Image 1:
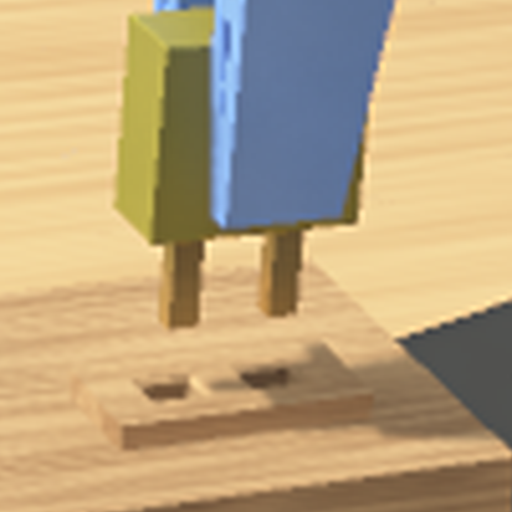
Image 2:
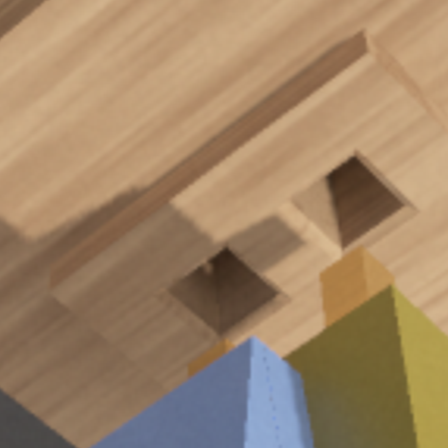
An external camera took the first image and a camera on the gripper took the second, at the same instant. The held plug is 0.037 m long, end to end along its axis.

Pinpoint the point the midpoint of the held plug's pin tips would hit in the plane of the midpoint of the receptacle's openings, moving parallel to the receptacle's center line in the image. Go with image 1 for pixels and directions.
(222, 382)
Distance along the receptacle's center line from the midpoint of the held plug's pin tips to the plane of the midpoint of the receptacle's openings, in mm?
8.2 mm
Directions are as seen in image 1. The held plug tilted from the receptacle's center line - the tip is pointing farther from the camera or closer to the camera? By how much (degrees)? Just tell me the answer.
Farther, 0.2°
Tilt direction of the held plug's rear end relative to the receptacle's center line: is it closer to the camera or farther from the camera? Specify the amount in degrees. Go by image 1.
Closer, 0.2°
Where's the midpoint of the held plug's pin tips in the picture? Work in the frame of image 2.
(289, 321)
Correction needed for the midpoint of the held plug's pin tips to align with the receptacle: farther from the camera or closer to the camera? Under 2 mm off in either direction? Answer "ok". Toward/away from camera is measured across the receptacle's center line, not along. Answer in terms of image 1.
ok
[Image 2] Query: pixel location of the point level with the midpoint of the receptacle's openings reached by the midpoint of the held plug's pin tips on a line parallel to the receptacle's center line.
(283, 249)
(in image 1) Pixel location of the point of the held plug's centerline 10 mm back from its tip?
(234, 237)
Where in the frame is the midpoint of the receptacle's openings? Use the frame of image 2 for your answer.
(284, 254)
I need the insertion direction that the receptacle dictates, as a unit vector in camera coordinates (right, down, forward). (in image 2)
[-0.01, -0.59, 0.81]
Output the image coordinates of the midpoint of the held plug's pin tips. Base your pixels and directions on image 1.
(227, 317)
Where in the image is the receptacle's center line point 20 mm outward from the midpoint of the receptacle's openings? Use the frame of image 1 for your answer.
(236, 221)
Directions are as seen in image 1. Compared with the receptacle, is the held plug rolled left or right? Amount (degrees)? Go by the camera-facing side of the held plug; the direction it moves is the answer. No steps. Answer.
0.0°
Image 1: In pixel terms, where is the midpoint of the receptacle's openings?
(222, 381)
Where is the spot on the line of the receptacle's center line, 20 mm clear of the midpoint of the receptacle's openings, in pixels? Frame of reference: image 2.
(300, 443)
